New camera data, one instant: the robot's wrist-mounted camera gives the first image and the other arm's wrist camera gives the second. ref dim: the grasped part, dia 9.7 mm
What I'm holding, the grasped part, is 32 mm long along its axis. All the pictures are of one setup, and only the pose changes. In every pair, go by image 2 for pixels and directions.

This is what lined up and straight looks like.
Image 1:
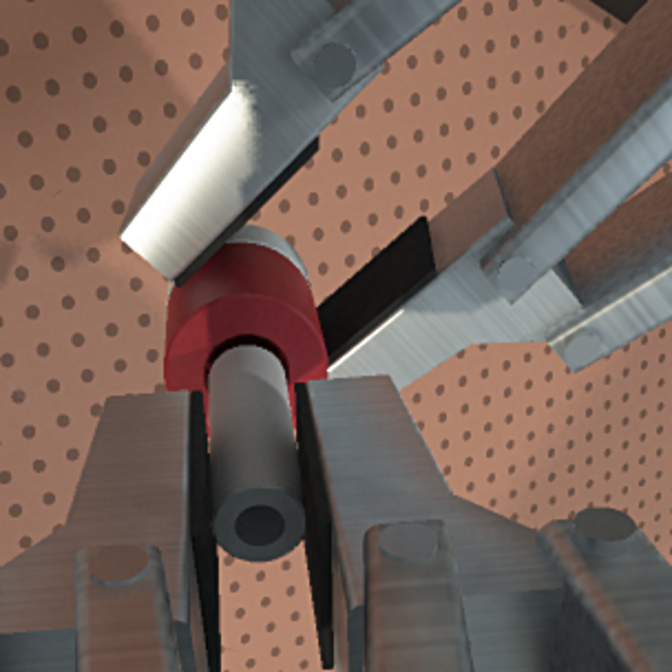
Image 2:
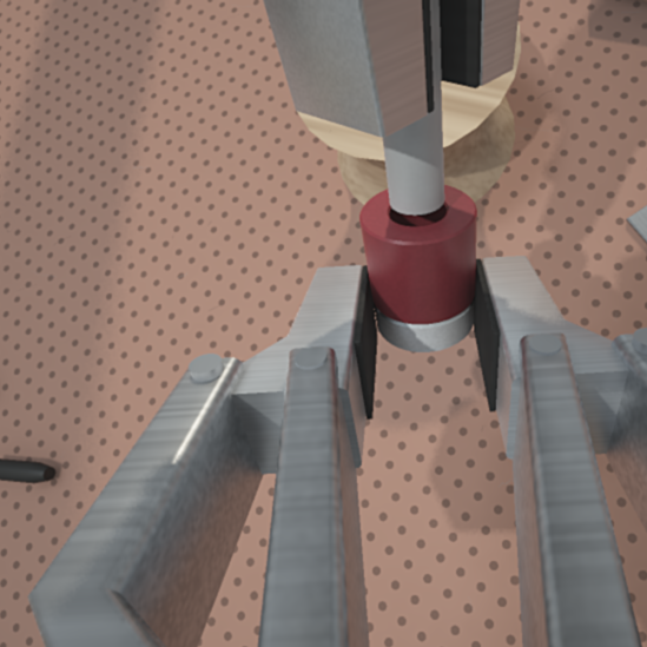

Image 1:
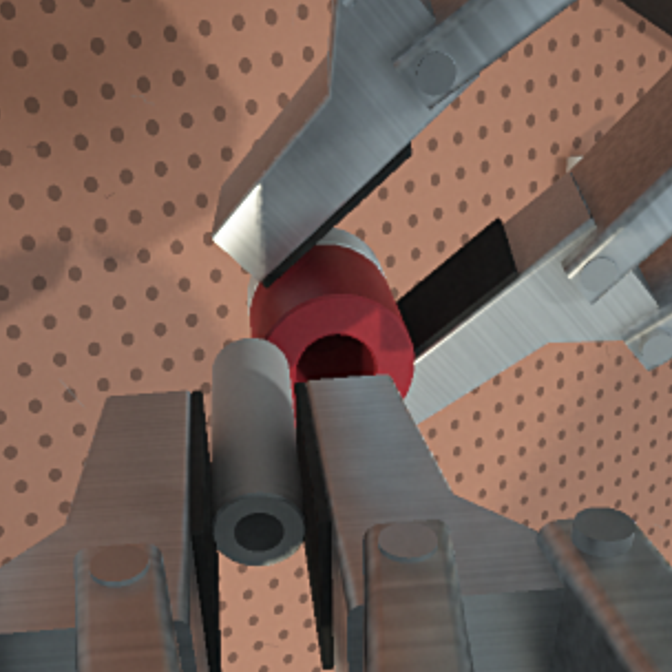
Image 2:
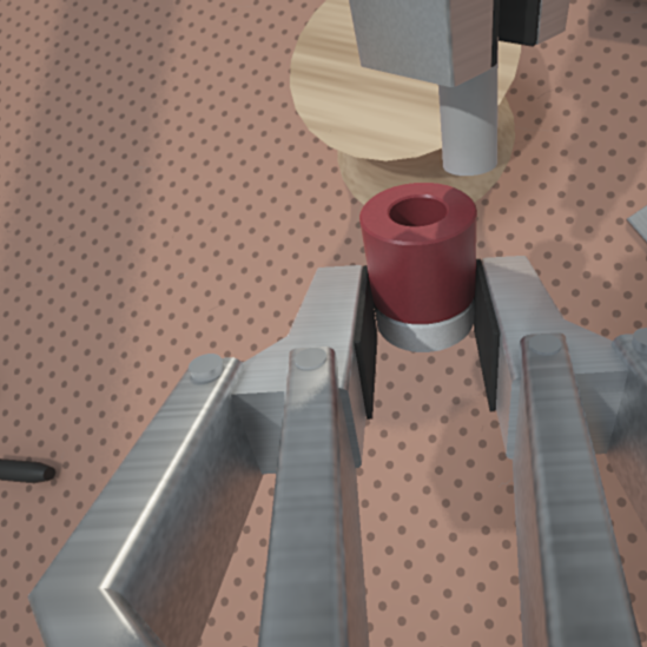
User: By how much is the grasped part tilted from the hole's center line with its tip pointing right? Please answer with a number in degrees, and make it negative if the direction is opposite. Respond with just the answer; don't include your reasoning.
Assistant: 2.0
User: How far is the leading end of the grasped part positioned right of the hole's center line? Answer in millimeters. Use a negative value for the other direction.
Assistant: 9.6
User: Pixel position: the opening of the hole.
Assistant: x=417, y=209
